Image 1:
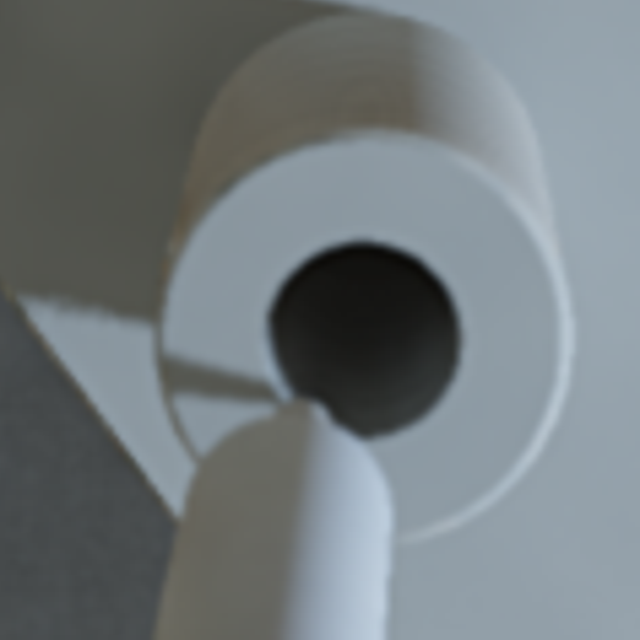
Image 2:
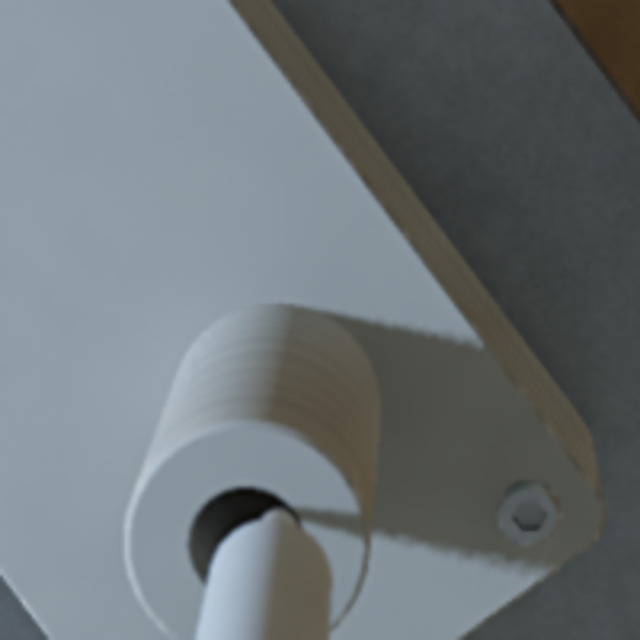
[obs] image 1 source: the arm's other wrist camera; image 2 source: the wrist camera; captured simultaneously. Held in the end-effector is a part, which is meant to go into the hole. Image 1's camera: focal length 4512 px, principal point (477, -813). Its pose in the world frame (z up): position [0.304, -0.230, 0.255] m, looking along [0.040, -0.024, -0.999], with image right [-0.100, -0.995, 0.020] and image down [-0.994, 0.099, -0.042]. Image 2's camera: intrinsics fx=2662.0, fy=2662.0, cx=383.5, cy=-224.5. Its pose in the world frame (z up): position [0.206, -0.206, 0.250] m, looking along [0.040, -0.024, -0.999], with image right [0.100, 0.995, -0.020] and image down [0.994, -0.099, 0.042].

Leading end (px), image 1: (303, 400)
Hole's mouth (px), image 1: (362, 339)
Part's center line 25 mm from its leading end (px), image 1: (275, 593)
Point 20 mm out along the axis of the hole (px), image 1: (359, 458)
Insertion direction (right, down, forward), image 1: [-0.02, 0.04, 1.00]
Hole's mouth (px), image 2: (246, 544)
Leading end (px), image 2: (281, 510)
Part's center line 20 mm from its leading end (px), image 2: (268, 601)
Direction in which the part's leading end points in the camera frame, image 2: [0.00, 0.00, 1.00]
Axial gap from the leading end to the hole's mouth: 0.2 mm
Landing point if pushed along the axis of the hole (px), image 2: (281, 510)
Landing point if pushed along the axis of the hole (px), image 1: (303, 399)
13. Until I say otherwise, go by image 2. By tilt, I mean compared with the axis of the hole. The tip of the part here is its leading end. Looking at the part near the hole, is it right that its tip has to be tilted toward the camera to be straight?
Yes
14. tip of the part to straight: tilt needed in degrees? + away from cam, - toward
-3°
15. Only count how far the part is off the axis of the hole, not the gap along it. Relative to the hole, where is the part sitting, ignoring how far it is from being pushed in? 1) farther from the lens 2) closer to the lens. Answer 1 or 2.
2
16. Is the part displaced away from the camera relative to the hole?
No
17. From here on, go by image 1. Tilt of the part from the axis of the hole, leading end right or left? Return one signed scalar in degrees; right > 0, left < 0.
+1
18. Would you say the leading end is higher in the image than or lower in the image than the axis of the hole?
Lower
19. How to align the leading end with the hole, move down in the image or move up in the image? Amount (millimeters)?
Up, 2.4 mm
